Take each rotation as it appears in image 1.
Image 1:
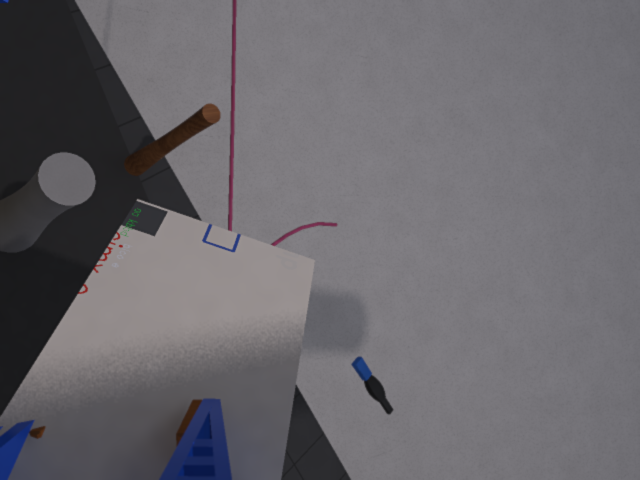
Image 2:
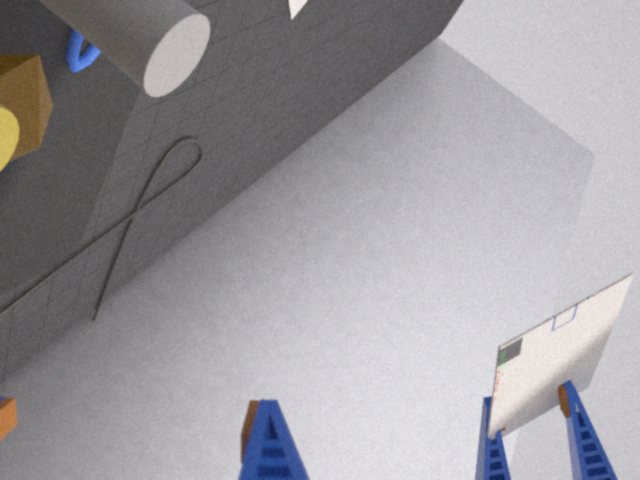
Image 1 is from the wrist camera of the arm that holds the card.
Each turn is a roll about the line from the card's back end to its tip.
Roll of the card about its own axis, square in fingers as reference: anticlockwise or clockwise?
Clockwise
